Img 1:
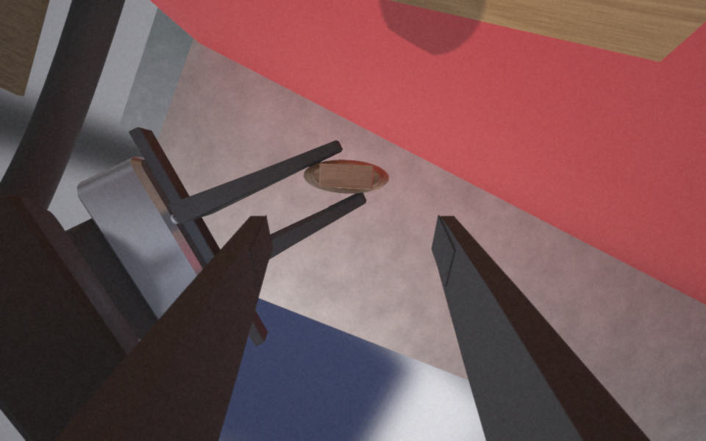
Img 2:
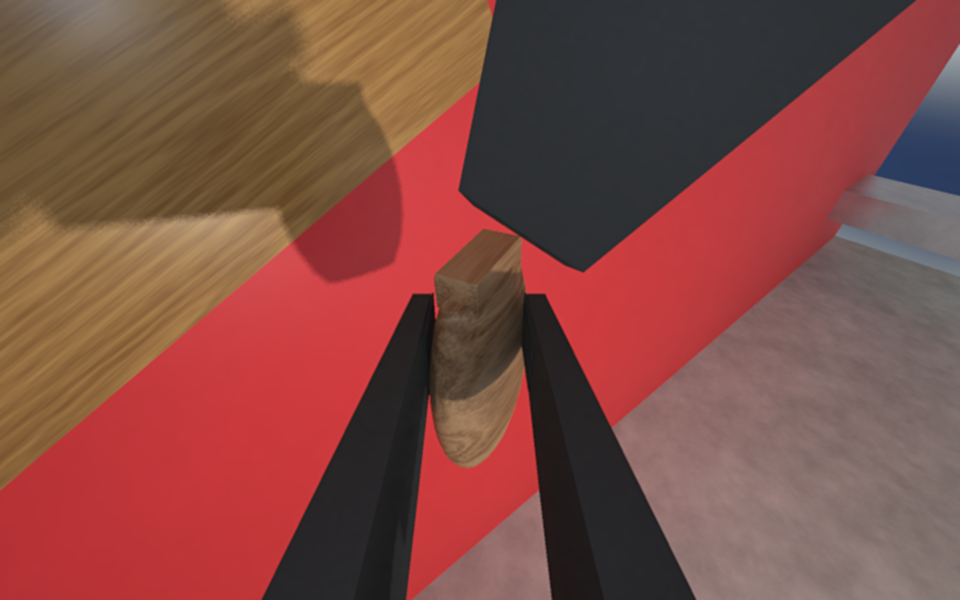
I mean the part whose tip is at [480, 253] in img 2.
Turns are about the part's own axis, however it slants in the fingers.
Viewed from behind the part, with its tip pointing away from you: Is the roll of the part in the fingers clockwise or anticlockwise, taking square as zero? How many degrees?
Anticlockwise, 27.6°
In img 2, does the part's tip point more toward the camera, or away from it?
Toward
